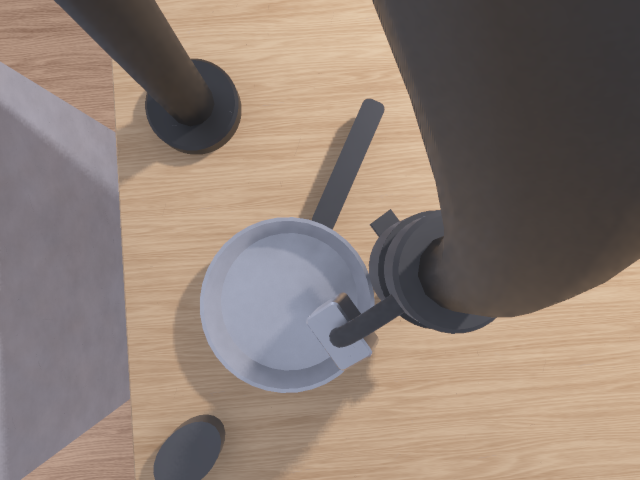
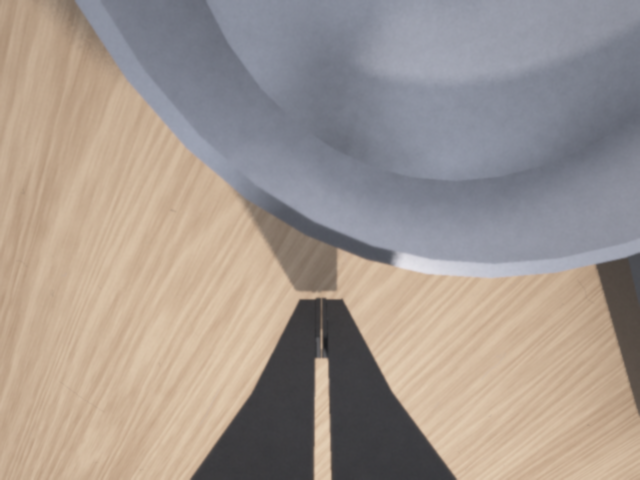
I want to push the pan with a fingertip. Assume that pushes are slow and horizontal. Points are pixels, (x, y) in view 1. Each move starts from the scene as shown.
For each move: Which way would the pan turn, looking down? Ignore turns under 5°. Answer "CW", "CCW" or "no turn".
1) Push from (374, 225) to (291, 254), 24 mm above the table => CCW
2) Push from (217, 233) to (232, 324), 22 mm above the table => CCW
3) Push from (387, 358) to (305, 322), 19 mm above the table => CW
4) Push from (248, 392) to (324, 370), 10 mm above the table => CCW
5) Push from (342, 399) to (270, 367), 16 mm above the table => CW
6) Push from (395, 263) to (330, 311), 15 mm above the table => CW
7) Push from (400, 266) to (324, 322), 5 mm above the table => CW
